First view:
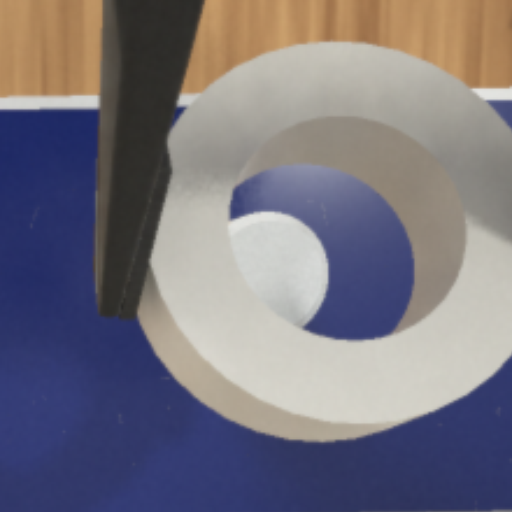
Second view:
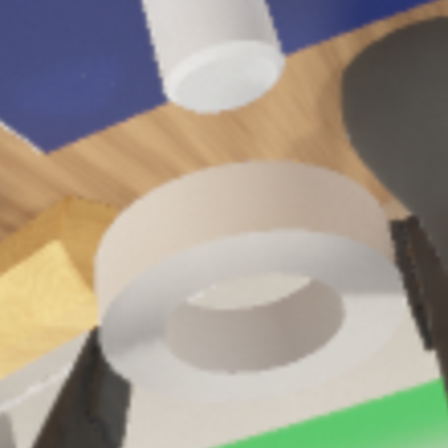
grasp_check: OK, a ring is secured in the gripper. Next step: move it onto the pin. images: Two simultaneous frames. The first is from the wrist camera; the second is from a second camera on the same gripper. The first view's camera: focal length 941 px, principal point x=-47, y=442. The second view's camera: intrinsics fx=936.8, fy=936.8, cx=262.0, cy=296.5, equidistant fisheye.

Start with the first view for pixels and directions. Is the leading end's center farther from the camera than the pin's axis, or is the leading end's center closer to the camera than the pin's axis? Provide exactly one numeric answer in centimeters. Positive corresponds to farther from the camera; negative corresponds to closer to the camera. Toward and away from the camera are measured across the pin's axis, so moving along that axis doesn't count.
-0.57
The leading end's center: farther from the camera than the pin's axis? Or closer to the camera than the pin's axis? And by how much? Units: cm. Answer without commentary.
Closer, 0.57 cm
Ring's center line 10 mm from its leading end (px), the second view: x=251, y=306
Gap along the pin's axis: 3.54 cm
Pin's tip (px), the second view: x=227, y=84
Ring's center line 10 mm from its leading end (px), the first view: x=334, y=238
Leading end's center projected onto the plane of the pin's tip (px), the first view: x=236, y=274
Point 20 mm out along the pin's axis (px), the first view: x=308, y=271
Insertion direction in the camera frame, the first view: [0.00, -0.13, 0.99]
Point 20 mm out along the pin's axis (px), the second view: x=253, y=174
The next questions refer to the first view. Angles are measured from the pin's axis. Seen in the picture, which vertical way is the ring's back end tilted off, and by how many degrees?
Up, 17°
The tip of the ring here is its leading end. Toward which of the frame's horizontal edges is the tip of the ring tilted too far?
Toward the bottom edge
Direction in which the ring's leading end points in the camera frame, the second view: [-0.15, -0.82, 0.55]
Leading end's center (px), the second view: x=243, y=260
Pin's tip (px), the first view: x=267, y=276
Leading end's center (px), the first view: x=307, y=263
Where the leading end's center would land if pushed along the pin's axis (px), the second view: x=198, y=93
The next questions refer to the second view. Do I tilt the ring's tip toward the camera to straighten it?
Yes.
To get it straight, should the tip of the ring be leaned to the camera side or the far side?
Lean it 16° to the camera side.
